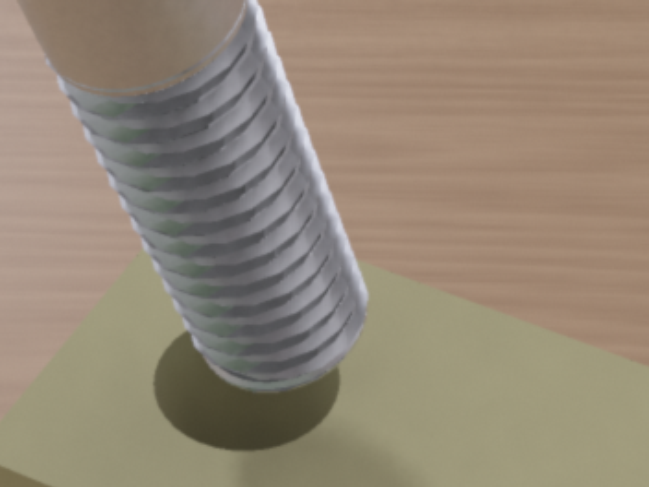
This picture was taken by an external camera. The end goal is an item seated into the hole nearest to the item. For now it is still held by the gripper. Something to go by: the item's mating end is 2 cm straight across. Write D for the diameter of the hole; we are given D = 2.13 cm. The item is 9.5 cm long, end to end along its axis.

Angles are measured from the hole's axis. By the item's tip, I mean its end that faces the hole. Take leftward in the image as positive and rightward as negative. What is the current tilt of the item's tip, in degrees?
-14°
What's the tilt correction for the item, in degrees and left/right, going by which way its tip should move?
14° left
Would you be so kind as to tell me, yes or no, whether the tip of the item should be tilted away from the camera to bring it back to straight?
No
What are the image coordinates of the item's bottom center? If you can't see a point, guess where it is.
(284, 323)
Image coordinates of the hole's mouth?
(247, 380)
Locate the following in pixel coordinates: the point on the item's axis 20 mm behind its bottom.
(230, 202)
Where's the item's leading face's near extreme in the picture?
(291, 388)
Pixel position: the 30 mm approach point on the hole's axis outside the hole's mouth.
(230, 176)
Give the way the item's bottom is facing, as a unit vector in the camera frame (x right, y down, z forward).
[0.20, 0.45, 0.87]
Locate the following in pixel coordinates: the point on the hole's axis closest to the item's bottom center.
(242, 323)
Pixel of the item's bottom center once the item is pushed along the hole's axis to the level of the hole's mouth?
(287, 379)
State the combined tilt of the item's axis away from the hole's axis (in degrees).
15
